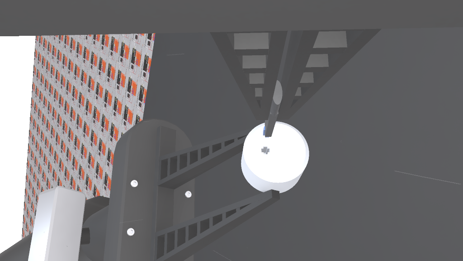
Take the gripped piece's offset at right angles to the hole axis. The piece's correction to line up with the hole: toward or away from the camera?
Away
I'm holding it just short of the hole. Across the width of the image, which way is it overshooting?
To the left.
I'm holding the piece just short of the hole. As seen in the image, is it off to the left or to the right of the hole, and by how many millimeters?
To the left, 1.4 mm
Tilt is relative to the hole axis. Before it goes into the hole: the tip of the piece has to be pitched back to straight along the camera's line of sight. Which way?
Toward the lens
